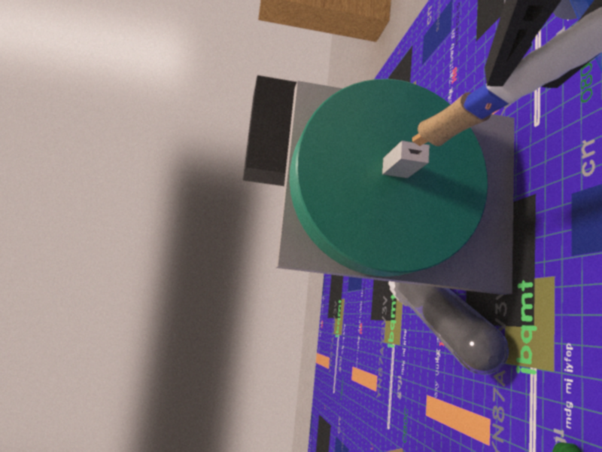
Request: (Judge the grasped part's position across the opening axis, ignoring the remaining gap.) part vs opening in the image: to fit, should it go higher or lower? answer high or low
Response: low

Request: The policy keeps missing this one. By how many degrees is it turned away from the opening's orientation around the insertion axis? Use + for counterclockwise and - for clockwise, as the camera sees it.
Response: -21°

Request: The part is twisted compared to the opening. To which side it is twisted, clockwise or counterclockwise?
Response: Clockwise

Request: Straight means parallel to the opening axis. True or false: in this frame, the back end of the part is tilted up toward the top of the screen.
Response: False

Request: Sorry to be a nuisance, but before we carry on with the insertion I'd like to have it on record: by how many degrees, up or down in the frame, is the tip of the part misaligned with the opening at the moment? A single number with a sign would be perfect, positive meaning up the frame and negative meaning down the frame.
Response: +2°

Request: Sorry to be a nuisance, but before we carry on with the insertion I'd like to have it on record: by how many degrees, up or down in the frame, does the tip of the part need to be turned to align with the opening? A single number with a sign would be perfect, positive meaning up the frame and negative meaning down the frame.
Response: -2°

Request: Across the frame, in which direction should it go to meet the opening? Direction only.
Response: right

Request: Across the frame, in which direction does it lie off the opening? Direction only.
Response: left

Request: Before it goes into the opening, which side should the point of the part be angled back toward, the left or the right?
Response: It should be angled back toward the right.

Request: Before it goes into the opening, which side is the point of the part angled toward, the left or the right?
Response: It's angled toward the left.
